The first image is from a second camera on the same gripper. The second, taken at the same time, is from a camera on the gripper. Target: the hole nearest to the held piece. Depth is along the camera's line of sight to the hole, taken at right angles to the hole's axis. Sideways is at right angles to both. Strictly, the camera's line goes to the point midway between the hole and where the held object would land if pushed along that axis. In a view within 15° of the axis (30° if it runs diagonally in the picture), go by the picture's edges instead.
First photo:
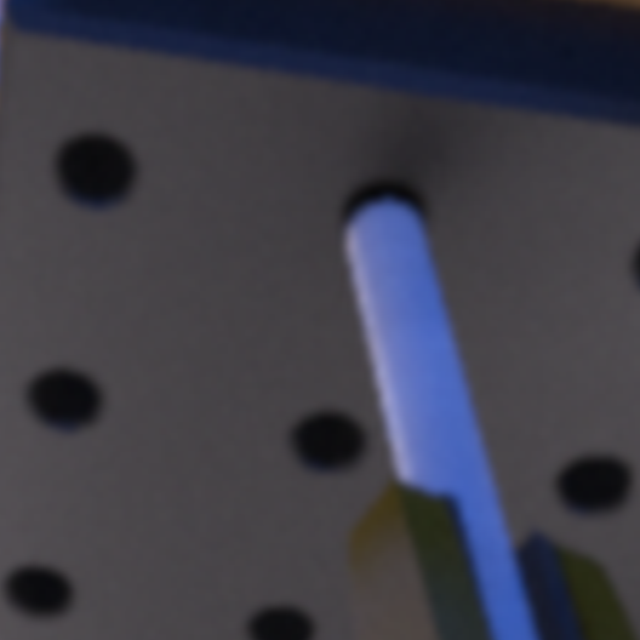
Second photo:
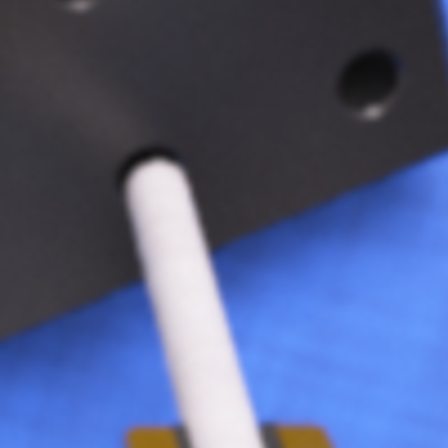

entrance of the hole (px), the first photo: (385, 216)
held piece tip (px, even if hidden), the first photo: (383, 232)
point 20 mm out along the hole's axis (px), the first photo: (381, 338)
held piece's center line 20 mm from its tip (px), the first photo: (414, 353)
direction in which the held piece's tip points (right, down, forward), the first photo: [-0.01, -0.67, 0.75]
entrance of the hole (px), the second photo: (149, 178)
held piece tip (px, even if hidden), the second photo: (155, 187)
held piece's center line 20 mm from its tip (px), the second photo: (180, 281)
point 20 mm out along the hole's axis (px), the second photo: (196, 257)
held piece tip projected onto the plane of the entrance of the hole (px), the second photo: (149, 177)
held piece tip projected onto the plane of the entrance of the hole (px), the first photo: (383, 217)
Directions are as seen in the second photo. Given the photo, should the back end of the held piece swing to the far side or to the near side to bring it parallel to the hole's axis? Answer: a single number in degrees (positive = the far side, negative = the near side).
-1
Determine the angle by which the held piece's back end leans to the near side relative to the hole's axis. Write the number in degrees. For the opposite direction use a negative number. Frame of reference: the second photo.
-1
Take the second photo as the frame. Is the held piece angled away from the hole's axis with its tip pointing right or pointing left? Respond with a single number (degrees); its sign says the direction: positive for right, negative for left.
9
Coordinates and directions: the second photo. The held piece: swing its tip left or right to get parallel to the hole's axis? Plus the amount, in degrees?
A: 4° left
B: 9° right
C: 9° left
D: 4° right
C
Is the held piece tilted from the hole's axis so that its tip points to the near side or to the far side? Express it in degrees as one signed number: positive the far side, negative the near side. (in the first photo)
0
